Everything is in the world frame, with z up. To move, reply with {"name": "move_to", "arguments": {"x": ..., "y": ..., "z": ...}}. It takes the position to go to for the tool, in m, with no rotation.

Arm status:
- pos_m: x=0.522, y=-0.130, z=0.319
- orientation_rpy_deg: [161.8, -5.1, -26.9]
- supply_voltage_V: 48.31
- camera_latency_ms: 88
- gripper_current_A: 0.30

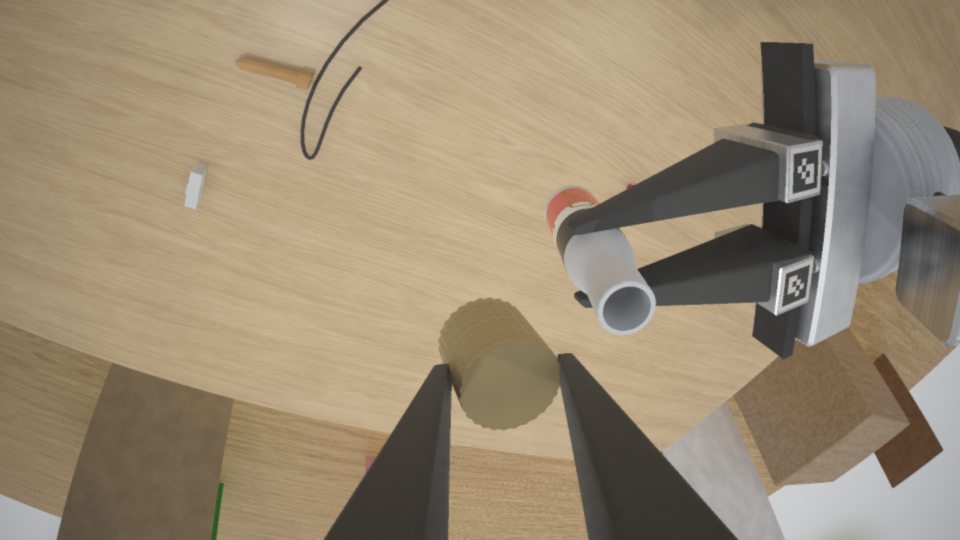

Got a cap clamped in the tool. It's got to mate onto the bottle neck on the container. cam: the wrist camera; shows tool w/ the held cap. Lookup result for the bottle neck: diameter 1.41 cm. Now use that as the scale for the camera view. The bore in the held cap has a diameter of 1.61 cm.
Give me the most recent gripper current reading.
0.30 A
